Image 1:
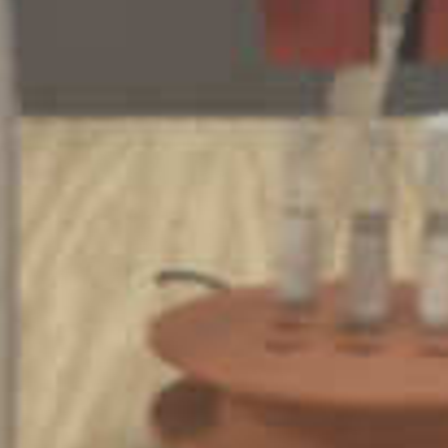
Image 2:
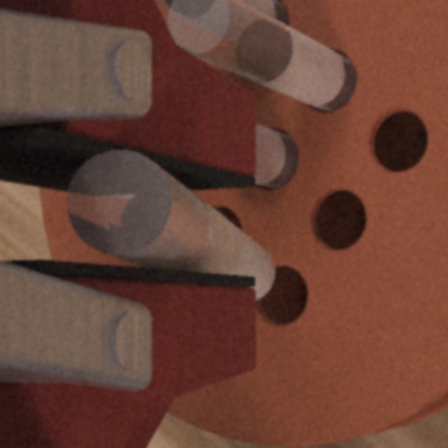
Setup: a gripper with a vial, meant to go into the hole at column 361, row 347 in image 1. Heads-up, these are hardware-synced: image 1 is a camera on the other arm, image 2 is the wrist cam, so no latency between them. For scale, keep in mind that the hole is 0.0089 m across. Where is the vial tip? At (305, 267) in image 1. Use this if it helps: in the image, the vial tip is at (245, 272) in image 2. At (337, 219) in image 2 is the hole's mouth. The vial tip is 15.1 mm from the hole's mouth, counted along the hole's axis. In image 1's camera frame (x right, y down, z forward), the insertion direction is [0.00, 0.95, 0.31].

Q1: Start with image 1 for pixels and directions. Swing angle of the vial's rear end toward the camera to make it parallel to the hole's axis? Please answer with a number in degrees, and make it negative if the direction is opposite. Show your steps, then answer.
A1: If it were straight, the vial would be seen about 77° from end-on
It's seen about 63° from end-on
Its rear end leans 77 - 63 = 14° toward the camera, so its leading end points away from the camera
Answer: -14

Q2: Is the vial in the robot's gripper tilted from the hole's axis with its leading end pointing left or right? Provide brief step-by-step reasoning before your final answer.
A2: Leading end at (305, 267)
30 mm back along its center line: (348, 120)
If it were straight, that would be at (309, 104)
The difference has a component of 40.2 px right
At about 5.7 px/mm, that's 40.2 / 5.7 = 7.1 mm
Its rear end leans asin(7.1 / 30) = 14° that way, so its leading end points left
Answer: Left

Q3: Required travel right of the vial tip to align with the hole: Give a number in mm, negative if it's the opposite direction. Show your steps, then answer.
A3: Leading end at (305, 267), hole at (361, 347)
Gap along the axis ≈ 15.1 mm
Pushed straight in, it lands at (303, 345)
Its miss has a component of 58.0 px left
Scale that way ≈ 5.39 px/mm
Offset = 58.0 / 5.39 = 10.8 mm
Answer: 10.8
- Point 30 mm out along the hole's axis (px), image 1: (367, 188)
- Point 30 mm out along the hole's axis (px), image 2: (236, 197)
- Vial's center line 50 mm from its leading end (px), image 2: (164, 227)
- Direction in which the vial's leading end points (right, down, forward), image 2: [0.03, 0.03, 1.00]
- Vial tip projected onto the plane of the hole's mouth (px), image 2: (294, 277)

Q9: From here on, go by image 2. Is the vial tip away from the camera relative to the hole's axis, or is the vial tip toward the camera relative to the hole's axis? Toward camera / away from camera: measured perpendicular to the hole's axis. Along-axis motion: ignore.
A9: Away

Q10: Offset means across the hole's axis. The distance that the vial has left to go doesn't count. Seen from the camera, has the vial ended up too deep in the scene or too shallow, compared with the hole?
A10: Too deep
